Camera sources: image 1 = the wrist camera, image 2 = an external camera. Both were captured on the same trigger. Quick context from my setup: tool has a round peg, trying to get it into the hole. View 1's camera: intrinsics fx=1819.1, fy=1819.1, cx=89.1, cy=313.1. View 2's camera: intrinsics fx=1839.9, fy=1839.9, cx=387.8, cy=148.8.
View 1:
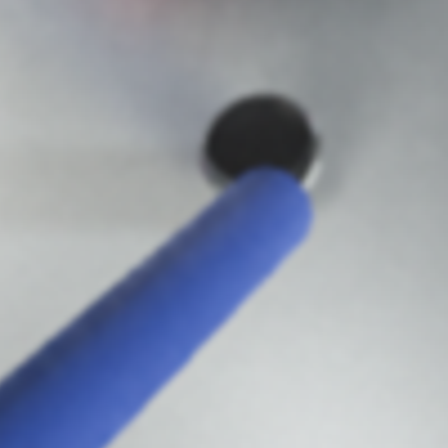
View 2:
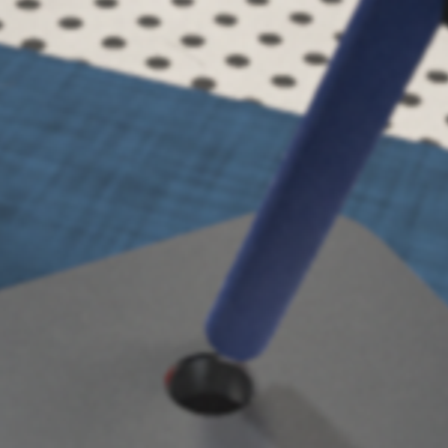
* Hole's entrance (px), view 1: (261,152)
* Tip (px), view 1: (269,212)
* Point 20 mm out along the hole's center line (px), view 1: (282,225)
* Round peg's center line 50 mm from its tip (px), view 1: (51,416)
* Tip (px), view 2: (237,331)
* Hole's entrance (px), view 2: (211,383)
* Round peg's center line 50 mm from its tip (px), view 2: (361,88)
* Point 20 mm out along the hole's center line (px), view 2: (221,254)
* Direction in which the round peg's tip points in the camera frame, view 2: [-0.31, 0.56, 0.77]
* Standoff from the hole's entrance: 6.4 mm
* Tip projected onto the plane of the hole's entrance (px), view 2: (234,371)
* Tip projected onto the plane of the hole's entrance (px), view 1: (262,189)
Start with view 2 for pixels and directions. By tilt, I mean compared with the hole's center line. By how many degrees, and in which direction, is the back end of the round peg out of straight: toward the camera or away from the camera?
19°, toward the camera
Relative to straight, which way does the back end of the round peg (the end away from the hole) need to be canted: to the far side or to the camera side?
Far side
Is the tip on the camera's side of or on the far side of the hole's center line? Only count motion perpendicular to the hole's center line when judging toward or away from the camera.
Far side
